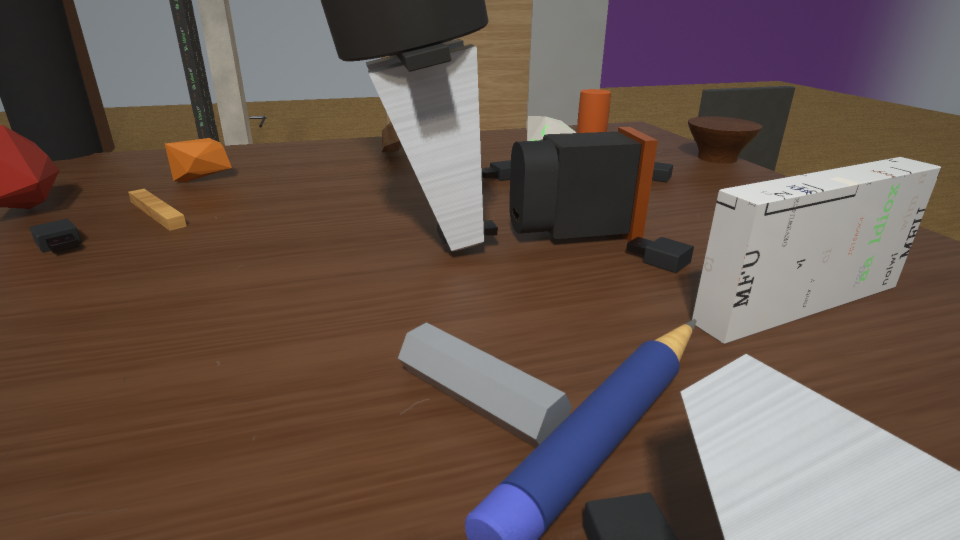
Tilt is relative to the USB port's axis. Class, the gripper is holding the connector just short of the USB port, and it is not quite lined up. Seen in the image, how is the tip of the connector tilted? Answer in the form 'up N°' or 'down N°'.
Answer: down 2.3°
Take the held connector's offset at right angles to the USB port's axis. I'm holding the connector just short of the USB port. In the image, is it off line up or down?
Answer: down
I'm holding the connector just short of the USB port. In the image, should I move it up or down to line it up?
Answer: up
